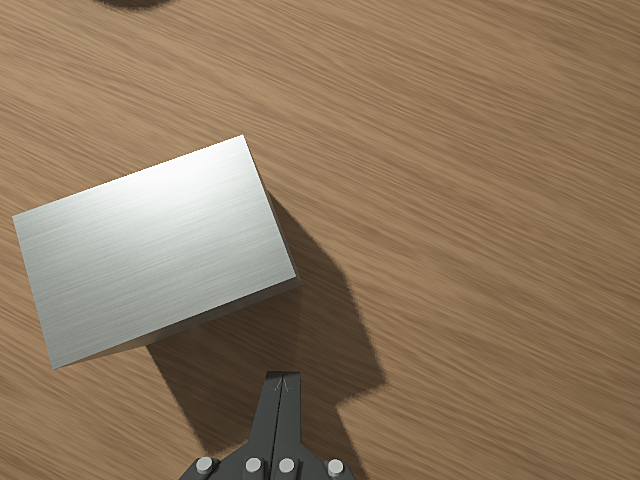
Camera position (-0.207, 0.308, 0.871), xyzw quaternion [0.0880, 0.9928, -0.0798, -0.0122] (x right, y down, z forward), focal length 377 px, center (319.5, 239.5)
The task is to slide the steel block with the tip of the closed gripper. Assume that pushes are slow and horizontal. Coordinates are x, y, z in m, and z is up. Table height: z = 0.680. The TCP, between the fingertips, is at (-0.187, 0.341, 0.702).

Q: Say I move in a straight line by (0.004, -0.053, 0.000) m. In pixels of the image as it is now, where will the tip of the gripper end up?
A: (255, 266)

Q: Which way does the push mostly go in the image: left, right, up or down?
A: up

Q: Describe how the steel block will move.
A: It slides, and turns counterclockwise by about 20° (seen from above).
